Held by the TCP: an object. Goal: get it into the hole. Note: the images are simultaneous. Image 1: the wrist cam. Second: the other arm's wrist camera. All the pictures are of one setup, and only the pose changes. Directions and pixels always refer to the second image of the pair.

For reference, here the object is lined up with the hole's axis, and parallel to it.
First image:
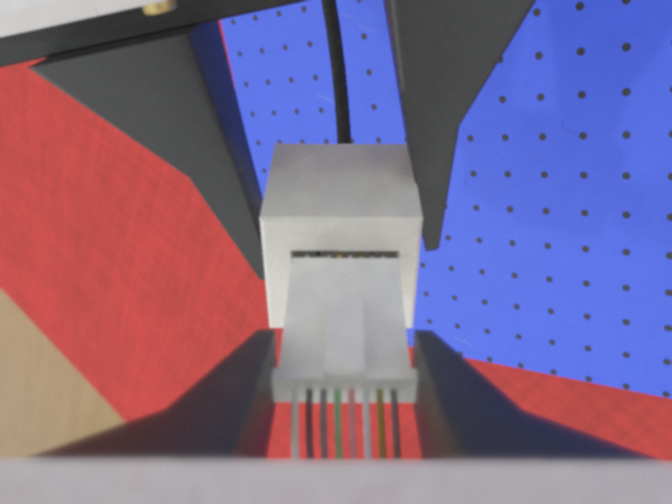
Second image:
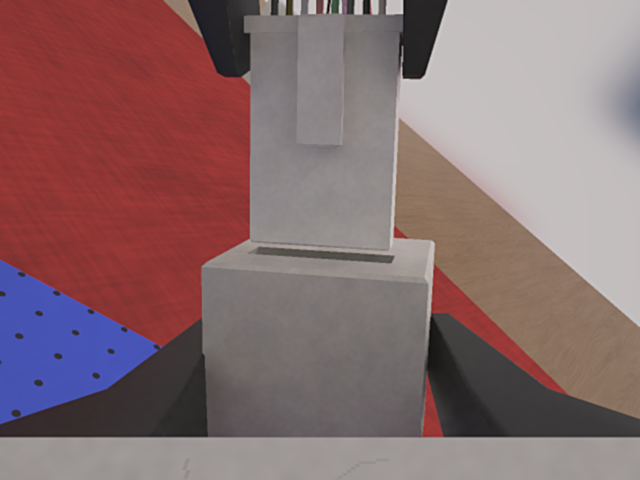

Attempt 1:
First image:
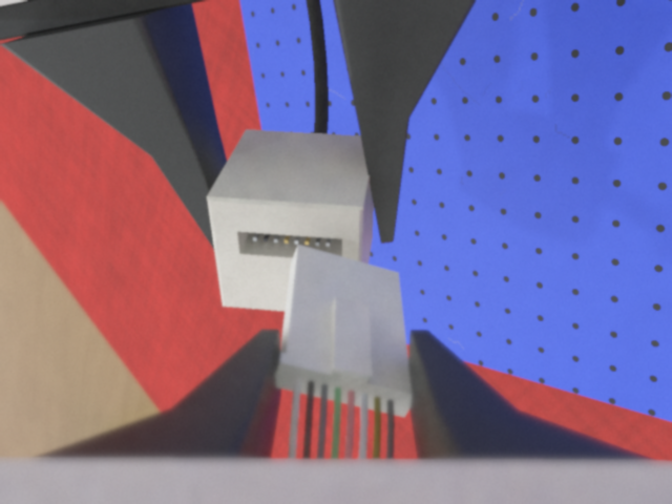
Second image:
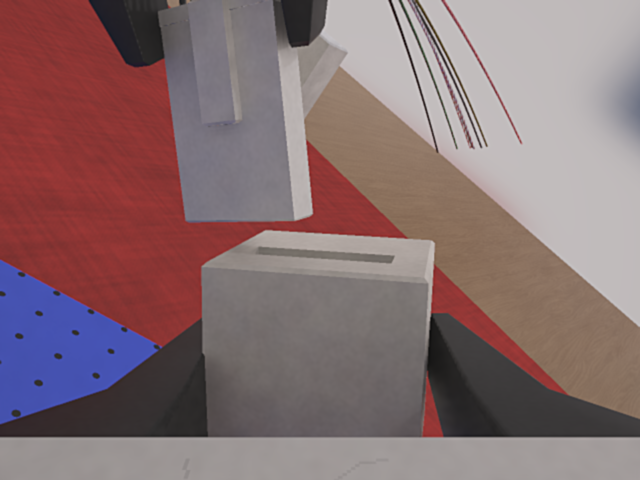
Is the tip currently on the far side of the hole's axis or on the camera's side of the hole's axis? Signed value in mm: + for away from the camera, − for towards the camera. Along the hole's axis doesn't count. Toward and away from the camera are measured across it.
+3.5

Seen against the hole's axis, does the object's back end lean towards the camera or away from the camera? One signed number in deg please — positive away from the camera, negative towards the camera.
+1.8

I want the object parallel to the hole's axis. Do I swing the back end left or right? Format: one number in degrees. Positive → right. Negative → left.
+6.5
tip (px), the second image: [247, 219]

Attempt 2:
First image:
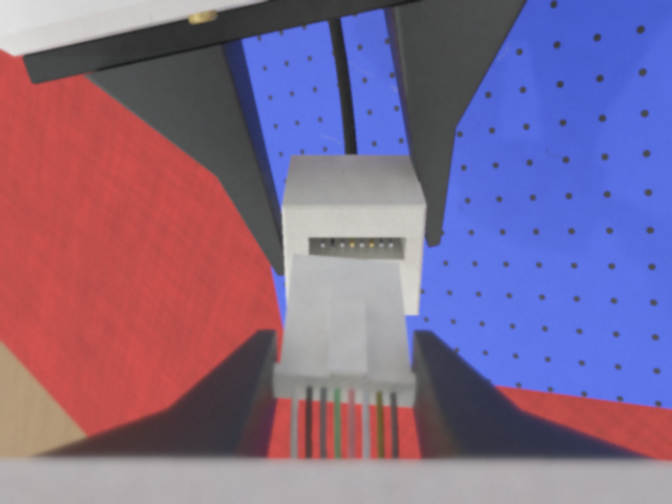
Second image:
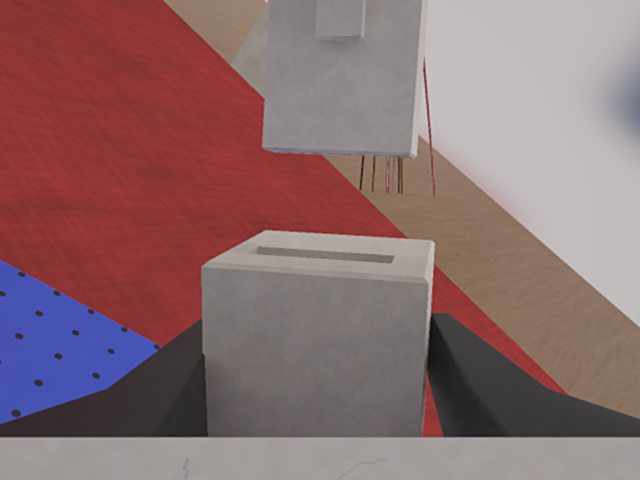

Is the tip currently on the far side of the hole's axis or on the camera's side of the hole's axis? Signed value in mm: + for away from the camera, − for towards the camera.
-4.2

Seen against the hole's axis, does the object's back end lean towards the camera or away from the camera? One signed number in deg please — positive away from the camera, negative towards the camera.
+6.8

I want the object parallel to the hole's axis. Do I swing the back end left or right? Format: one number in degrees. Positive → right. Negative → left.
-2.2
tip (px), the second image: [338, 153]

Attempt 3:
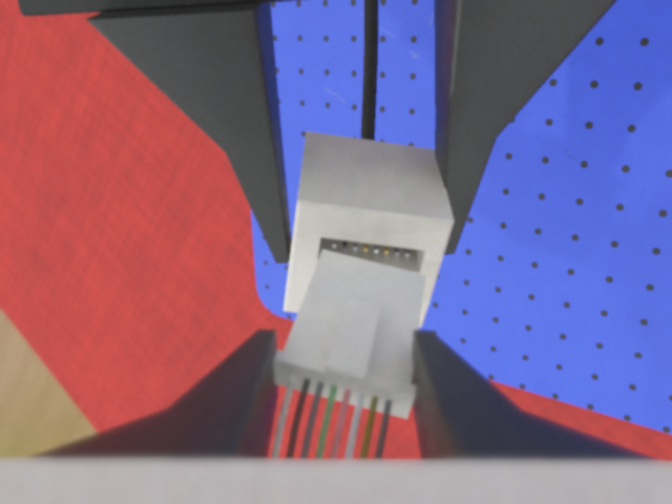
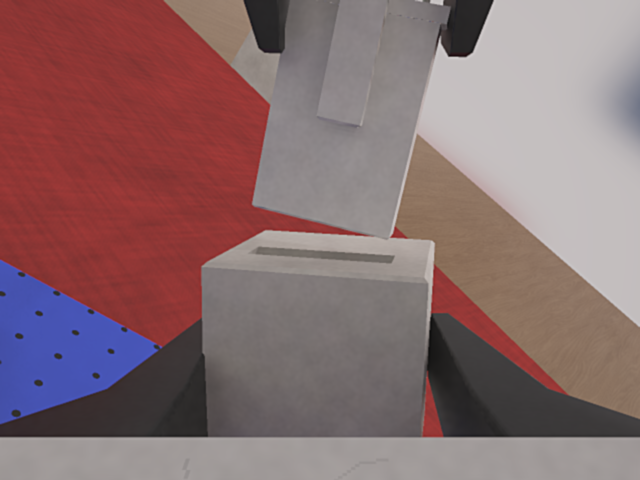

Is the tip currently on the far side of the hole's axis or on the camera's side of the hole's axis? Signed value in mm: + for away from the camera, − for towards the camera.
+0.1

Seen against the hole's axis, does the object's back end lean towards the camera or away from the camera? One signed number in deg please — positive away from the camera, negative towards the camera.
-1.9

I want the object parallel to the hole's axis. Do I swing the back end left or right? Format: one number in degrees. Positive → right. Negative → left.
-10.5
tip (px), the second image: [322, 220]
